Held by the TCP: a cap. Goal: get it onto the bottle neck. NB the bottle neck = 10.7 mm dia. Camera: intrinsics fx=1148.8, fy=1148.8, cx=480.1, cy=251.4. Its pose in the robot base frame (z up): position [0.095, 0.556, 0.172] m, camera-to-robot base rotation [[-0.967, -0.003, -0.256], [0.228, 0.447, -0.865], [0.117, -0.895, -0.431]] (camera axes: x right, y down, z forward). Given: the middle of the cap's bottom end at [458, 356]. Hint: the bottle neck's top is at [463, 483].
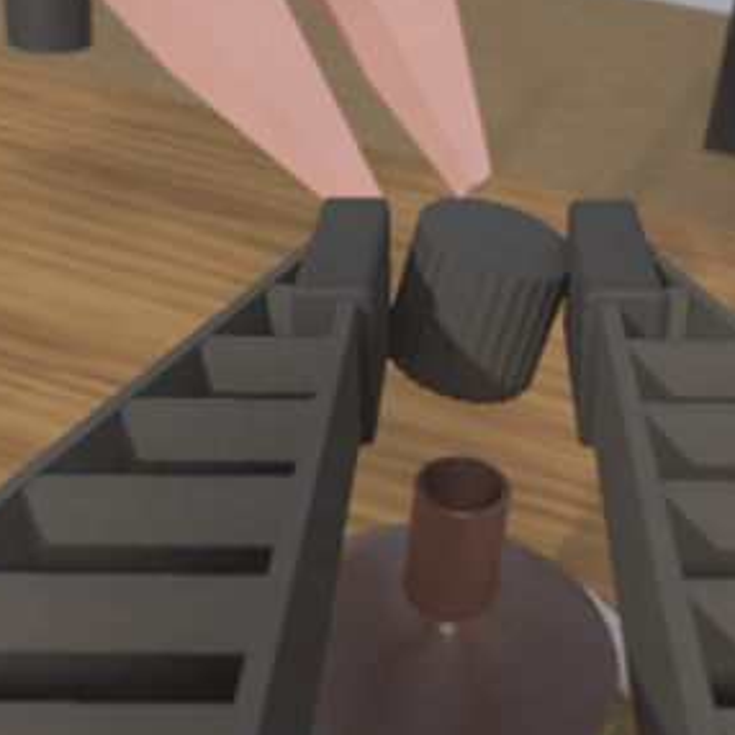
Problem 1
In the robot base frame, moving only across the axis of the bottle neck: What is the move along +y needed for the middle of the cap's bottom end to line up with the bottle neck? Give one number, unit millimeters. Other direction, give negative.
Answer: 12.5
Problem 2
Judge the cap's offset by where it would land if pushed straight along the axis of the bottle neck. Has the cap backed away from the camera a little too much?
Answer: Yes
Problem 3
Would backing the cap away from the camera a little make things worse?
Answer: Yes
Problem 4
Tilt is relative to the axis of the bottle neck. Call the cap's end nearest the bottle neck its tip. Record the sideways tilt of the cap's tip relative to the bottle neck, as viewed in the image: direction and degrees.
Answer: Left, 9°
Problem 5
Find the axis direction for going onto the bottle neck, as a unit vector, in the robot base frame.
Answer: [0.00, 0.00, -1.00]
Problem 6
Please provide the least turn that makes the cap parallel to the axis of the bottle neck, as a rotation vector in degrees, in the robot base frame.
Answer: [4, 9, 0]
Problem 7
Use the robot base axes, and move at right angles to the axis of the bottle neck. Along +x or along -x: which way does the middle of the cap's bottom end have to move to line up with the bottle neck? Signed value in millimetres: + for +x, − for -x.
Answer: 1.2
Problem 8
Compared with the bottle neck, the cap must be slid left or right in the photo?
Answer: Right
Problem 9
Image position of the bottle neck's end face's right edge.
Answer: [511, 490]
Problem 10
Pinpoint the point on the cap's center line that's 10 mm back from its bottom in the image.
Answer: [482, 283]
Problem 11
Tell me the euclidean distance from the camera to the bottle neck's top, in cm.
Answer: 12.8 cm
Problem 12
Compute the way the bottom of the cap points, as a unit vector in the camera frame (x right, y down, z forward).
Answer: [-0.28, 0.85, 0.44]
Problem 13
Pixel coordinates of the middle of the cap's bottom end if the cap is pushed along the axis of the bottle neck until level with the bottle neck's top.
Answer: [450, 417]
